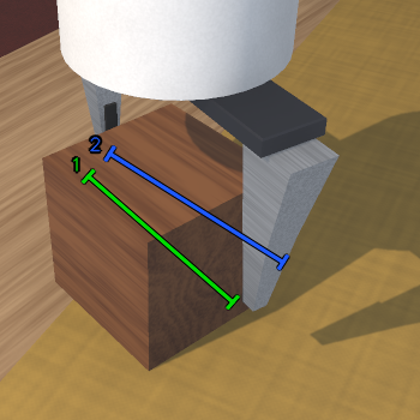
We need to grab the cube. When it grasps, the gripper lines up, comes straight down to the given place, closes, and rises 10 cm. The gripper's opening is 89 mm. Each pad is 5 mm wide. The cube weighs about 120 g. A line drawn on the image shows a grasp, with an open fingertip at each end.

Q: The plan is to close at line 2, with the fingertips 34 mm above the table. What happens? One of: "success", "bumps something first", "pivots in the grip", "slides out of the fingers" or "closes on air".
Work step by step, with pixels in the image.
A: Open fingertips: (109, 153) and (283, 262)
Way in: clear.
The fingers overlap it by 24 mm from their tips.
Width at the pads: 57 mm
Once gripped, the pads press on it head-on.
Weight: about 120 g
Center of mass: (160, 230), 15 mm horizontally from the middle of where it's gripped
The pads can hold that.
Answer: success
